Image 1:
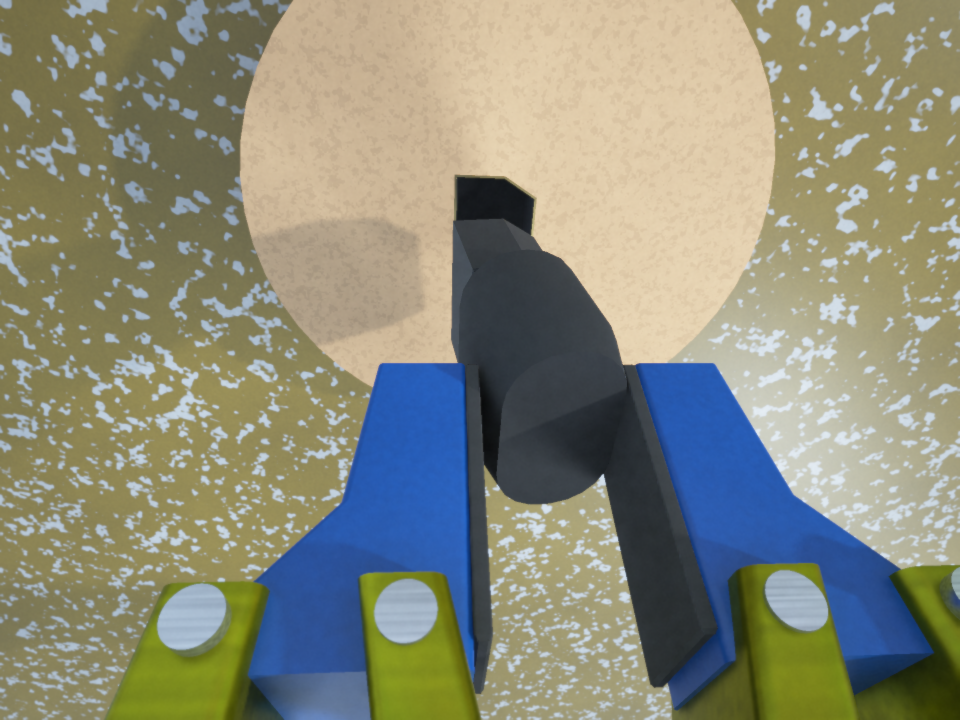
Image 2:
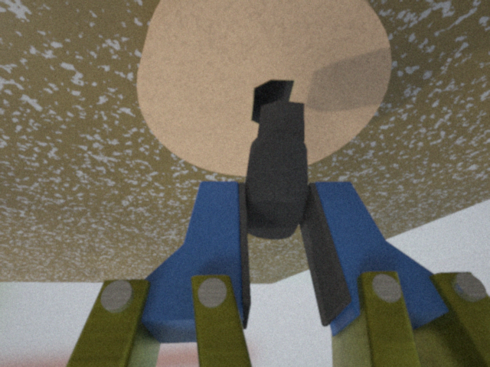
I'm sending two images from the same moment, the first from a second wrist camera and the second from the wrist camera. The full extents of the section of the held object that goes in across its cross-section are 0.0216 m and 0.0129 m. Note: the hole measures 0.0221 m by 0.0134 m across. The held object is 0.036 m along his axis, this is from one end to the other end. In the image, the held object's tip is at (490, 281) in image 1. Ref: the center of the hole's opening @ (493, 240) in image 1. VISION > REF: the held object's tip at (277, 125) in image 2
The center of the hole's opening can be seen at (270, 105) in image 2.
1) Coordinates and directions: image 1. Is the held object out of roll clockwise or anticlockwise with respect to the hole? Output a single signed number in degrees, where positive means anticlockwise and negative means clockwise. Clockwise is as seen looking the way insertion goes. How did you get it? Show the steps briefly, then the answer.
Across its tip, its midline runs from (451, 283) to (528, 279)
Matched to the hole, that would run from (451, 283) to (528, 279)
So it's rolled about 0°
=> 0
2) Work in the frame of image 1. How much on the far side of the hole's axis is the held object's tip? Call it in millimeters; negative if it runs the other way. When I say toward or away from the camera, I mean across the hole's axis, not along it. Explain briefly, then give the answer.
Image 1: tip at (490, 281), hole at (493, 240)
Image 2: tip at (277, 125), hole at (270, 105)
Let g be the gap along the axis, d the offset away from image 1's camera, and s the offset to the right in image 1
s ≈ -1.0 mm
In image 1 it looks 6.5 mm out along the axis: 0.38 g + 0.93 d + 0.01 s = 6.5
In image 2 it looks 7.1 mm out along the axis: 0.69 g - 0.72 d - 0.1 s = 7.1
Solving: g = 12.2 mm, d = 2.0 mm
=> 2.0
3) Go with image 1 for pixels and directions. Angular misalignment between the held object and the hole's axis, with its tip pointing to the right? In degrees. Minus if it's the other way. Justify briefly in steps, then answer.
Tip at (490, 281)
30 mm back along its center line: (543, 400)
If it were straight, that would be at (499, 393)
The difference has a component of 44.4 px to the right
At about 8.36 px/mm, that's 44.4 / 8.36 = 5.3 mm
Its tail end leans asin(5.3 / 30) = 10° that way, so its tip points to the left
=> -10
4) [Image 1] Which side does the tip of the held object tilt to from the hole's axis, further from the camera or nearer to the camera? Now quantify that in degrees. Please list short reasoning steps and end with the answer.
Tip at (490, 281)
30 mm back along its center line: (543, 400)
If it were straight, that would be at (499, 393)
The difference has a component of 12.6 px further from the camera
At about 6.59 px/mm, that's 12.6 / 6.59 = 1.9 mm
Its tail end leans asin(1.9 / 30) = 4° that way, so its tip points nearer to the camera
=> nearer, 4°
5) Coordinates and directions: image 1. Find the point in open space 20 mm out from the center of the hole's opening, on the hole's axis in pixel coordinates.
(498, 291)
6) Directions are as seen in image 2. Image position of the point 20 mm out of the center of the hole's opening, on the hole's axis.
(277, 147)
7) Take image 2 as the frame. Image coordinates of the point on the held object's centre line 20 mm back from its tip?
(274, 172)
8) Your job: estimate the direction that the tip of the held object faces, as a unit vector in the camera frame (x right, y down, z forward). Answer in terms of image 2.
[0.12, -0.82, 0.57]
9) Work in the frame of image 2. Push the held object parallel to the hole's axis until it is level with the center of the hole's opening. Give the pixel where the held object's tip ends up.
(273, 100)
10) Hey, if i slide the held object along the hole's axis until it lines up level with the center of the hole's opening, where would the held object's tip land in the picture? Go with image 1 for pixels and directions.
(488, 251)
